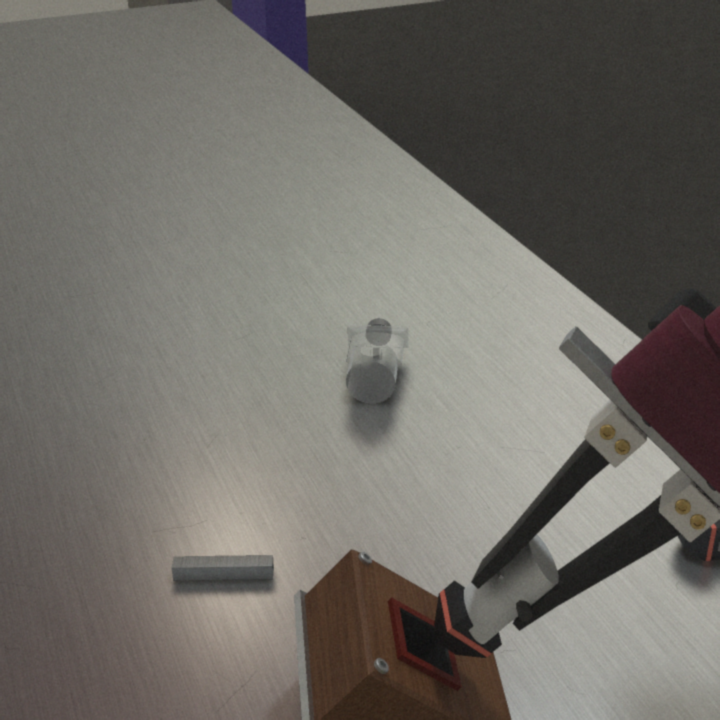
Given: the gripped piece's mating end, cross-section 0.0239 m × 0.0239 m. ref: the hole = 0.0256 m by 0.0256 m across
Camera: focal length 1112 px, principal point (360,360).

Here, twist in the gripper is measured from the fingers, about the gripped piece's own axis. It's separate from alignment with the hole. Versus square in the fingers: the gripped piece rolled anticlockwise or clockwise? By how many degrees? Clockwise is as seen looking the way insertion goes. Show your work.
Across its tip, its midline runs from (435,633) to (454,645)
Square in the fingers, that would run from (435,630) to (454,649)
So it's rolled about 26° anticlockwise
=> 26° anticlockwise
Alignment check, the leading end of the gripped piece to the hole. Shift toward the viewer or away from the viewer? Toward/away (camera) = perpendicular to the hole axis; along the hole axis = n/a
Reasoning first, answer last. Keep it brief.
Tip at (445,639), hole at (426,641)
Gap along the axis ≈ 8.9 mm
Pushed straight in, it lands at (431,651)
Its miss has a component of 2.9 px toward the viewer
Scale that way ≈ 1.07 px/mm
Offset = 2.9 / 1.07 = 2.7 mm
=> Away
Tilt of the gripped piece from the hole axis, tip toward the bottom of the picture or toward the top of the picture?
Up
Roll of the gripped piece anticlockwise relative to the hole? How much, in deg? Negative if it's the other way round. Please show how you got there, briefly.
Across its tip, its midline runs from (435,633) to (454,645)
Matched to the hole, that would run from (435,634) to (454,645)
So it's rolled about 2° clockwise
=> -2
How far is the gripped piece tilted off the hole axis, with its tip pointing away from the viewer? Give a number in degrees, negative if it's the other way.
-1
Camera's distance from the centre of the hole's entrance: 50.8 cm
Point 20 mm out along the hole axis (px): (456,613)
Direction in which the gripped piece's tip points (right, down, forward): [-0.67, 0.67, 0.33]
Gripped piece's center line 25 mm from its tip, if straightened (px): (483,604)
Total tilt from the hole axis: 2°
